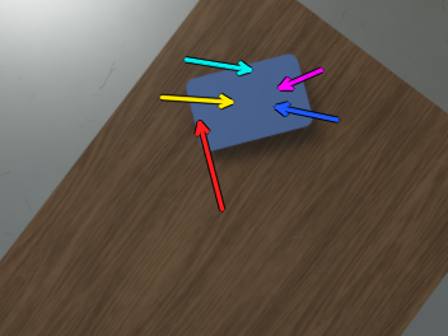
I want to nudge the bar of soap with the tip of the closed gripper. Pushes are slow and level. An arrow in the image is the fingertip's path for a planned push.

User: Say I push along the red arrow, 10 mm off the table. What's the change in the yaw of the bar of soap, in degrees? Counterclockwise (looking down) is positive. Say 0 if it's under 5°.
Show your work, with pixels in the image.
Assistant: The push goes from (222, 209) to (199, 122).
In the image, it goes mostly up.
The center of mass is at (247, 102).
The push's line passes left of the center of mass.
Pushing up, left of the center of mass, turns it clockwise.
Answer: -35
